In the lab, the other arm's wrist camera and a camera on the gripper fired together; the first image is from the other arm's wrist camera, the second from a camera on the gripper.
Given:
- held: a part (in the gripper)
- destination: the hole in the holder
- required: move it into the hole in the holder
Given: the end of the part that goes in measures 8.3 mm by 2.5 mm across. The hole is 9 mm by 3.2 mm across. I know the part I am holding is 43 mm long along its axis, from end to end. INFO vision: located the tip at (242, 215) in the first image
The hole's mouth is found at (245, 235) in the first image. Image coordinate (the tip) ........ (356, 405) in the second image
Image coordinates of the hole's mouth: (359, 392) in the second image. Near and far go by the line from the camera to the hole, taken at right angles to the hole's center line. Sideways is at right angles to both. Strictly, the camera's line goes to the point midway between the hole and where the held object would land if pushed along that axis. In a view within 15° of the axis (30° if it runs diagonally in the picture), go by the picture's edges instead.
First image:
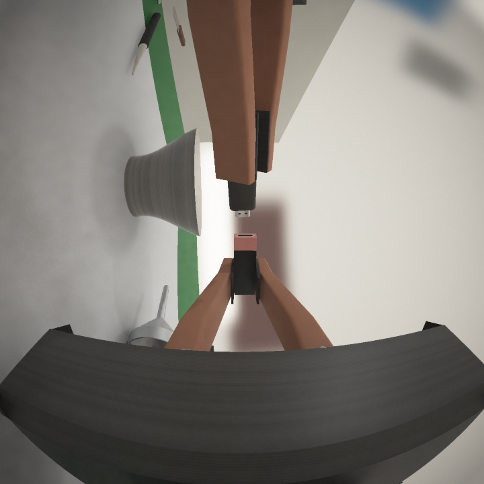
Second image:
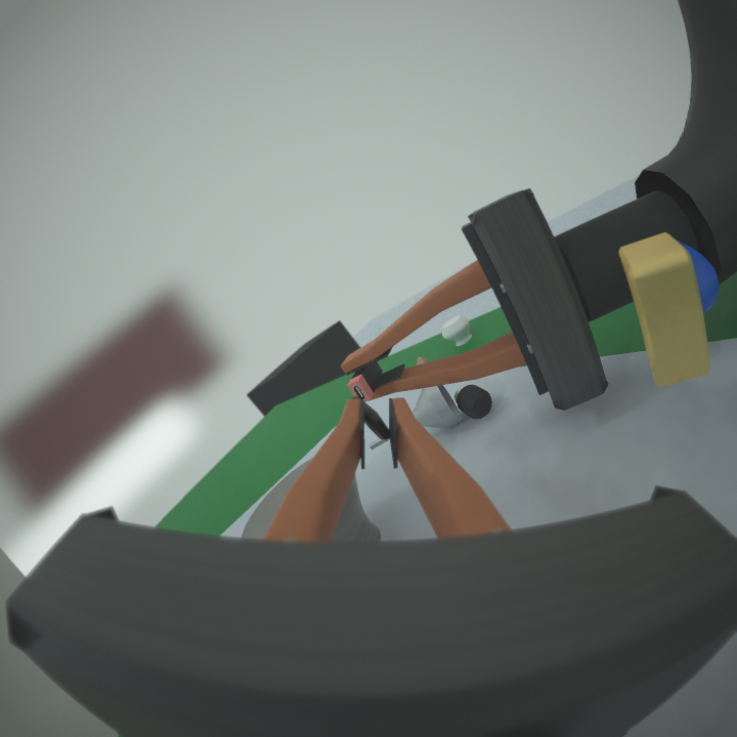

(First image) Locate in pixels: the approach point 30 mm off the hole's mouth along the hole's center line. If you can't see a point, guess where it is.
(245, 184)
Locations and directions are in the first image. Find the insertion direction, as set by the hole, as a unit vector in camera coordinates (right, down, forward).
[-0.01, 0.93, 0.36]
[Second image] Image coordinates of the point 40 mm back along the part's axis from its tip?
(380, 427)
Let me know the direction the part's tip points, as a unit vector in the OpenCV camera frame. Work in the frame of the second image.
[-0.29, -0.14, 0.95]
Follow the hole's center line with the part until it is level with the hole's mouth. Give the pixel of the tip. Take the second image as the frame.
(361, 394)
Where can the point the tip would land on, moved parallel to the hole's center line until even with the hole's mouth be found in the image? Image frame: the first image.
(242, 235)
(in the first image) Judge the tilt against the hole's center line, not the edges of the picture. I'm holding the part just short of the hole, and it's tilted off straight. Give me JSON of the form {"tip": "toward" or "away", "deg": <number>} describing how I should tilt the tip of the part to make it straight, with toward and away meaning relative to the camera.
{"tip": "toward", "deg": 32}
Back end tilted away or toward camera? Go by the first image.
toward
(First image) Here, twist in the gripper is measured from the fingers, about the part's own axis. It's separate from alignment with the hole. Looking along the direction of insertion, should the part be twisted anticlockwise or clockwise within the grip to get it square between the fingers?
clockwise
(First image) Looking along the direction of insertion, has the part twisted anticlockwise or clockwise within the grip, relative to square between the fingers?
anticlockwise
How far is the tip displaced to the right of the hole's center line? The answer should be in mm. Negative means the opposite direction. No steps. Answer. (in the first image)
-1.6
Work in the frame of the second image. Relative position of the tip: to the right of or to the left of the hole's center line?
Right
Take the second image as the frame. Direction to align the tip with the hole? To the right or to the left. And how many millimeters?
Left, 1.7 mm
